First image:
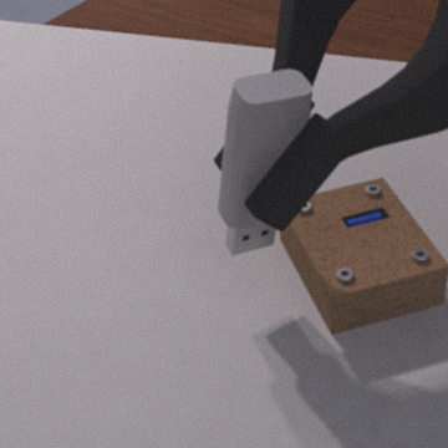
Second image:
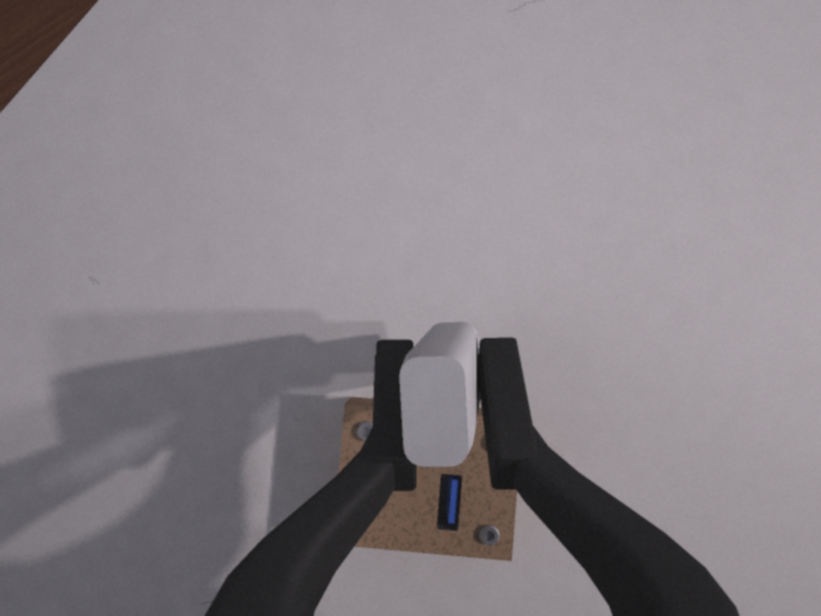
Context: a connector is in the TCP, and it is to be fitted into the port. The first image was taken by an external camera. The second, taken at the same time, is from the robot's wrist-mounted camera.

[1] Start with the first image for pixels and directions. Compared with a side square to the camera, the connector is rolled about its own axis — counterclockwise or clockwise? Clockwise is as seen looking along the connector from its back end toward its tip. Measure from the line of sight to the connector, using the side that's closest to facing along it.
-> Counterclockwise
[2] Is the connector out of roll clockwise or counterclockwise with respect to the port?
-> Counterclockwise
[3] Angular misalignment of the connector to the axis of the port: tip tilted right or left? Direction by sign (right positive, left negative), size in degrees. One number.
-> -9.4
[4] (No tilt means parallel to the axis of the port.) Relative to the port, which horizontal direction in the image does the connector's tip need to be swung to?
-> Right
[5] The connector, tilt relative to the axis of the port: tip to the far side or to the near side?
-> Far side
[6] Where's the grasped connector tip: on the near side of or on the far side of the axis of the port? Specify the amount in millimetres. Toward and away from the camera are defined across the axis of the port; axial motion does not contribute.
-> Near side, 12.1 mm
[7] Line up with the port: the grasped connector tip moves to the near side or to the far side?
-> Far side
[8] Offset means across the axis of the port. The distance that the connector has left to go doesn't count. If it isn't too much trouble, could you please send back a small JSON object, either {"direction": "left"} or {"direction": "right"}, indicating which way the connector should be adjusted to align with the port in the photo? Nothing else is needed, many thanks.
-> {"direction": "right"}
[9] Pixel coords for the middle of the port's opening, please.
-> [365, 217]
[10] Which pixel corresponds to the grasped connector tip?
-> [249, 245]
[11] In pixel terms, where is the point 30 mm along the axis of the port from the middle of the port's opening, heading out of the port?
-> [371, 120]
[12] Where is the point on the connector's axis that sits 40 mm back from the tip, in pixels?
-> [268, 119]
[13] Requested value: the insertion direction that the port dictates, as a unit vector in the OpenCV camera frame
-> [0.06, 0.71, 0.70]
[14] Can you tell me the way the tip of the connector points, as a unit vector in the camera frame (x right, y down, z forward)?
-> [-0.10, 0.64, 0.76]
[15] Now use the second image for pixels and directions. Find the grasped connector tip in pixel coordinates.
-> [458, 354]
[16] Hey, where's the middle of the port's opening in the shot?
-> [449, 502]
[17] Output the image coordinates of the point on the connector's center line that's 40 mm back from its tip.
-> [440, 397]
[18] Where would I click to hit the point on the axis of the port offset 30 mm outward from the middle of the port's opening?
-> [458, 553]
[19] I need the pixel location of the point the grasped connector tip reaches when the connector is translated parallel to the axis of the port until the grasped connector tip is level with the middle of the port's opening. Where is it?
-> [458, 354]
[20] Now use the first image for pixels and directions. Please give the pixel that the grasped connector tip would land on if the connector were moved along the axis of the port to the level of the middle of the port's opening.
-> [249, 247]
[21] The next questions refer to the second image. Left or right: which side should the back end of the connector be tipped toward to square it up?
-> Right
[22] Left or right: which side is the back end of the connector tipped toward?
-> Left
